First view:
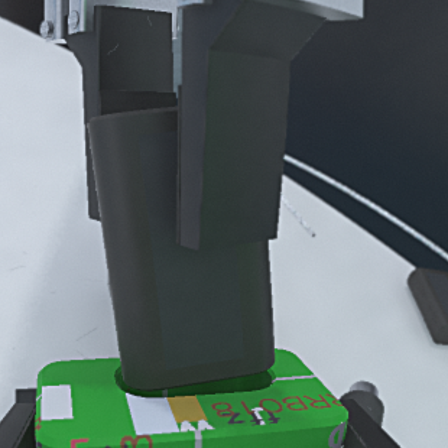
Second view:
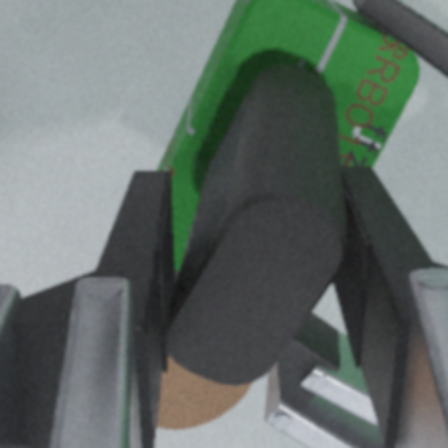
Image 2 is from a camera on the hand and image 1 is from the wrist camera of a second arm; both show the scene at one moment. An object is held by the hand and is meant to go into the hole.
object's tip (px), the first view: x=198, y=369
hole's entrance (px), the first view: x=195, y=374
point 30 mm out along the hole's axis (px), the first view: x=199, y=251
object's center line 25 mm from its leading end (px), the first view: x=188, y=265
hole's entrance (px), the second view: x=258, y=134
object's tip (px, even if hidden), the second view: x=269, y=141
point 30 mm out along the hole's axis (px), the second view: x=268, y=187
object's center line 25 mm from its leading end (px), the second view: x=263, y=194
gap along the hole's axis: 2.3 mm
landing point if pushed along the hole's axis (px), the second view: x=268, y=137
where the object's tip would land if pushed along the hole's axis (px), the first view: x=198, y=378
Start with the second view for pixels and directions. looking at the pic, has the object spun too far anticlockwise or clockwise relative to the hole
clockwise
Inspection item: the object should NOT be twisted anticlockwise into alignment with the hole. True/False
False
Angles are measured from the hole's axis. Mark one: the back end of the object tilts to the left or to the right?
left
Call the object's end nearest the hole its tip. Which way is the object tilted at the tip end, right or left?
Right
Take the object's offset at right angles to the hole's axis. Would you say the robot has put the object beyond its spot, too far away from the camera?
Yes
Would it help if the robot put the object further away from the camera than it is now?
No
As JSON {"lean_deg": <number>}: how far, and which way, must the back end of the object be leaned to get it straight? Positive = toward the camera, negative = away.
{"lean_deg": 3}
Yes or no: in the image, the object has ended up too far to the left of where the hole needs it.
No
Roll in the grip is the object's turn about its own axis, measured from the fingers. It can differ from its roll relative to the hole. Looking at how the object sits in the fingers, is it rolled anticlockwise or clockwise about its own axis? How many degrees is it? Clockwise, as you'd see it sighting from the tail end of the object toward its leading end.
clockwise, 27°
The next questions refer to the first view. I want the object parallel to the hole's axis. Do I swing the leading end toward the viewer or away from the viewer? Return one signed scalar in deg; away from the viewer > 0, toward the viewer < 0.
2
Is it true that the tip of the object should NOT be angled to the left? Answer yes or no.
no
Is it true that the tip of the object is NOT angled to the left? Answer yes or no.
yes
